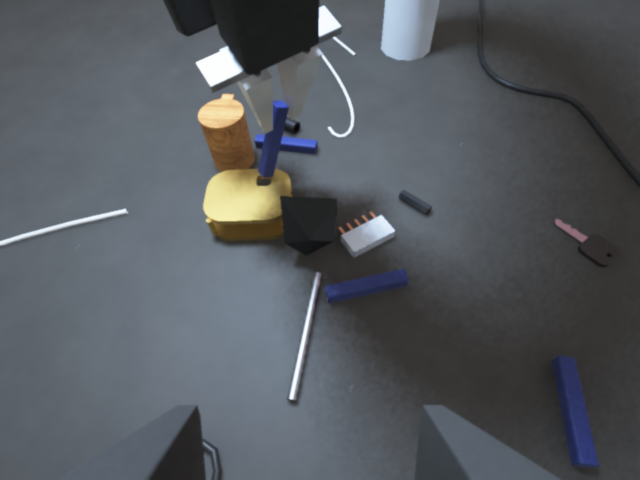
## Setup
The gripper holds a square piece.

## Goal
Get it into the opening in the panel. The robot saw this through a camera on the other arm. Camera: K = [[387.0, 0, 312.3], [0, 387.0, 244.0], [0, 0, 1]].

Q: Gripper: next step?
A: Swing the square piece's upper end 20° left and 10° closer to the camera, pivoting on its tip. Roll it 30° clockwise, as seen from its upper end. Move the square piece 2.8 mm left and 3.0 mm closer to the camera. Then slide it straight in.

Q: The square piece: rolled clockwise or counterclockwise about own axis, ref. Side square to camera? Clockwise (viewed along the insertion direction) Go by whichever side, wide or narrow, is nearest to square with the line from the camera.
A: counterclockwise
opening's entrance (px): (263, 180)
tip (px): (265, 173)
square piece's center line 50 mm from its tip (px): (276, 120)
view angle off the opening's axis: 45°
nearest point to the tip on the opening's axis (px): (262, 176)
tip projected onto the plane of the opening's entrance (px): (266, 177)
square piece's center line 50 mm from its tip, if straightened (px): (255, 127)
